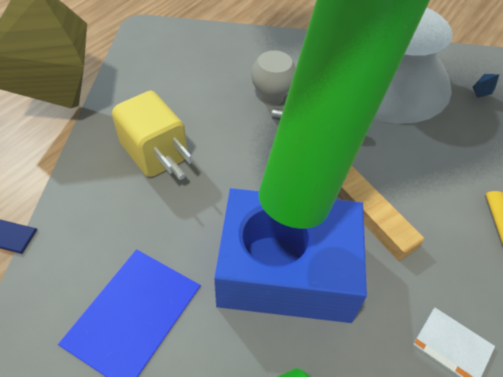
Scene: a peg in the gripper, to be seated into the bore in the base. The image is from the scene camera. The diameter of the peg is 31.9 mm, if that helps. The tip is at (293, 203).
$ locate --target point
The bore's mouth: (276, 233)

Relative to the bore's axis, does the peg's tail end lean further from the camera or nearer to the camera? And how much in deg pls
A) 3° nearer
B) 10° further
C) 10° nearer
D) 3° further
B
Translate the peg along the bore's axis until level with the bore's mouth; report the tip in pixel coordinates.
(287, 233)
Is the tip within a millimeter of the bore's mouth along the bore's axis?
no
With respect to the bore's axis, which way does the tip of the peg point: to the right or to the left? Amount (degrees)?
8° left
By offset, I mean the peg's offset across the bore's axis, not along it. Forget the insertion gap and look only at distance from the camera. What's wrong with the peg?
Too far from the camera.
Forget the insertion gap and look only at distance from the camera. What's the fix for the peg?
Move it toward the camera.
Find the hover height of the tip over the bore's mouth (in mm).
25.1
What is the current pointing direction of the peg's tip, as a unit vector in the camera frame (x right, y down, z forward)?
[-0.20, 0.69, 0.69]
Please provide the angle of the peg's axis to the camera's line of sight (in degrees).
46
